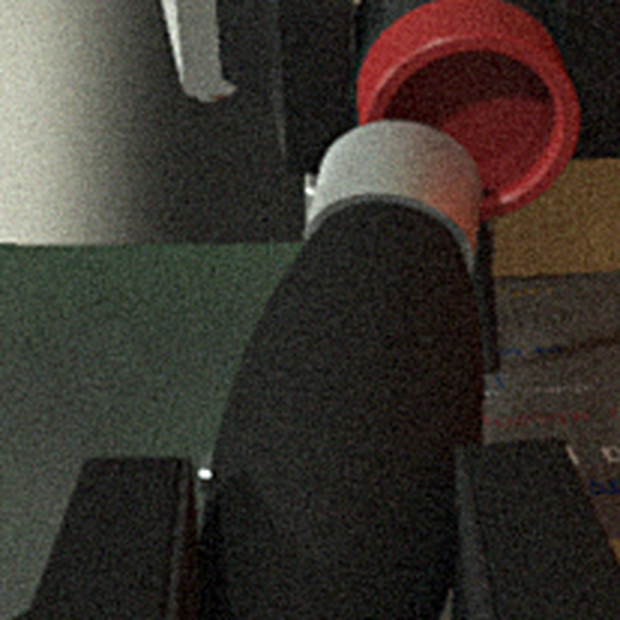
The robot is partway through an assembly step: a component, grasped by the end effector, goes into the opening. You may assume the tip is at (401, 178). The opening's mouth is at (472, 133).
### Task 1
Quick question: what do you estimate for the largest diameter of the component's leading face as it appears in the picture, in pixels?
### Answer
153 px
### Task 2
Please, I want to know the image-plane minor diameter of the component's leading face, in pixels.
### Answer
110 px
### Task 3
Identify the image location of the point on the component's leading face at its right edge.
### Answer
(477, 175)
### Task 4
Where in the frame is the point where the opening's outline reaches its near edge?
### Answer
(457, 56)
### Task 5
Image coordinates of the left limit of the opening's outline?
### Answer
(385, 150)
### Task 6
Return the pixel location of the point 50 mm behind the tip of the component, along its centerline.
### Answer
(328, 550)
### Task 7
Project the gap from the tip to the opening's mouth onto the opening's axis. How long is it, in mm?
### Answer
4 mm
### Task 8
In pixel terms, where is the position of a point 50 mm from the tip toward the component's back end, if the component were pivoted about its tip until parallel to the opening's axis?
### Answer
(446, 488)
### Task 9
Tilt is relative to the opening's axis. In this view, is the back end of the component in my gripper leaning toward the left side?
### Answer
Yes
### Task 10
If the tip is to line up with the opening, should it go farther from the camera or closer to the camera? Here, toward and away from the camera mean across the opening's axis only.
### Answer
Closer
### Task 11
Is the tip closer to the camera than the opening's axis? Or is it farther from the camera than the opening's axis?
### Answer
Farther
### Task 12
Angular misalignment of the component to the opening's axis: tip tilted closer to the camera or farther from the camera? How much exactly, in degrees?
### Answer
Closer, 9 degrees
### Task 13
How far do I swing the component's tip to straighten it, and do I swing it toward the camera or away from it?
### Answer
9°, away from the camera
